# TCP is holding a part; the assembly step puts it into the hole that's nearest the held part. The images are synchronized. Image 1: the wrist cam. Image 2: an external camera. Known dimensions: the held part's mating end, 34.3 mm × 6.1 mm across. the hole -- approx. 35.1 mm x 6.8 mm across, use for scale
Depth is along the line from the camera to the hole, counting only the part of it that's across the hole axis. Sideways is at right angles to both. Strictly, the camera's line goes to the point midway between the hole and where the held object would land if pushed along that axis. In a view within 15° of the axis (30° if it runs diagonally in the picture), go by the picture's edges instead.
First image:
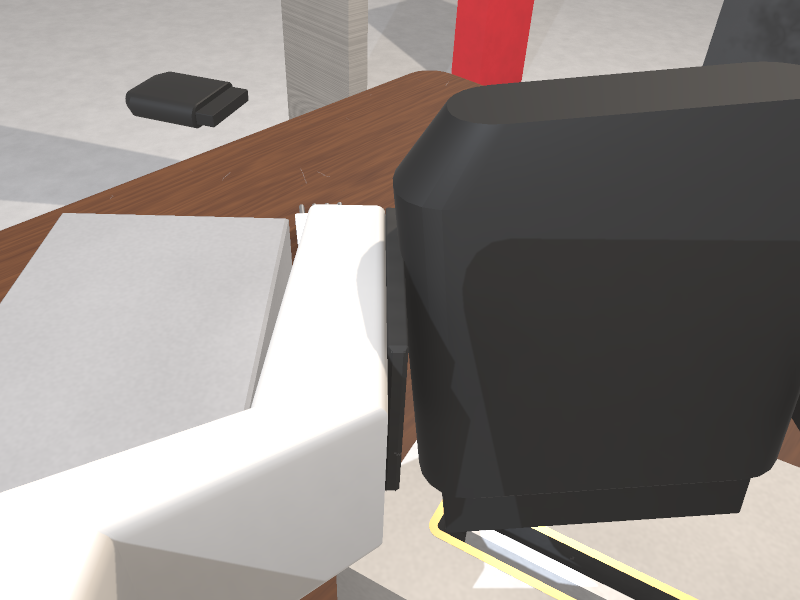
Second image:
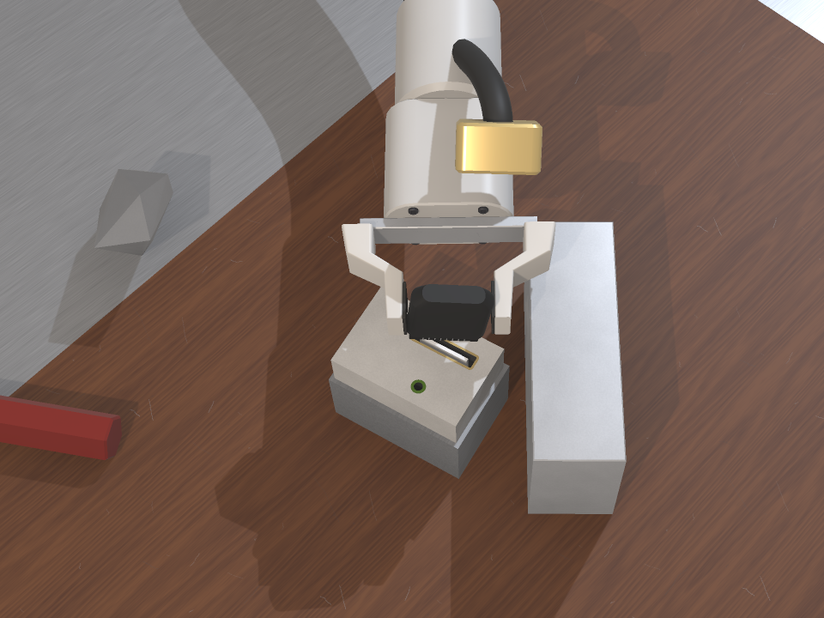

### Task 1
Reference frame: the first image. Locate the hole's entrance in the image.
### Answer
[563, 567]
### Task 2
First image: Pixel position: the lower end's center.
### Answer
[585, 502]
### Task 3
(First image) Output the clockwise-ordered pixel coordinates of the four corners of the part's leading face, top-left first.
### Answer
[441, 492], [719, 472], [741, 514], [445, 534]
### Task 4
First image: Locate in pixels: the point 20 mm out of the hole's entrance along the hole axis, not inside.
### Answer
[597, 478]
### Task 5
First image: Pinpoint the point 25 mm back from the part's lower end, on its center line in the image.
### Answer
[605, 341]
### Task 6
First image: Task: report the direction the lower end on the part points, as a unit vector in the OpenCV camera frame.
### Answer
[0.08, 0.82, 0.57]
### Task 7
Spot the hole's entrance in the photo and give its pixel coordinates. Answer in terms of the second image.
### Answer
[443, 347]
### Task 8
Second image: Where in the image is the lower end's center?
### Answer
[443, 334]
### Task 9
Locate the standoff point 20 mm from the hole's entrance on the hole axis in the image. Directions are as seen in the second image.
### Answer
[442, 329]
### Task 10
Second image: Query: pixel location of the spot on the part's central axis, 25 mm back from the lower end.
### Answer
[448, 315]
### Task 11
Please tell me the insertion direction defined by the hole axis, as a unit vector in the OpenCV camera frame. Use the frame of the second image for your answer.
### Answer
[0.04, 0.47, 0.88]
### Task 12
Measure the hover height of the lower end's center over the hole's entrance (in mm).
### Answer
14.7
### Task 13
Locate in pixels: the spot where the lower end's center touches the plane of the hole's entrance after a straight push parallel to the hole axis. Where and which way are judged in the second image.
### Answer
[444, 347]
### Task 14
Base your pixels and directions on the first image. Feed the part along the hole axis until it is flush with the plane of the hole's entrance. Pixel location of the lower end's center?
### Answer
[562, 565]
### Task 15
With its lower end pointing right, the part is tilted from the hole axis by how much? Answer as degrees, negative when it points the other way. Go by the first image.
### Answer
8
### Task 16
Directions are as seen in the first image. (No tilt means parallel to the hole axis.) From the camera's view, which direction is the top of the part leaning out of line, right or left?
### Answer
Left
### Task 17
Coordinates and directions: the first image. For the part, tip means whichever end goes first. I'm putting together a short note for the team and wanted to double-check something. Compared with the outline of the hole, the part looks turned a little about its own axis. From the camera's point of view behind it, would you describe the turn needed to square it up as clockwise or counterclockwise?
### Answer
Clockwise
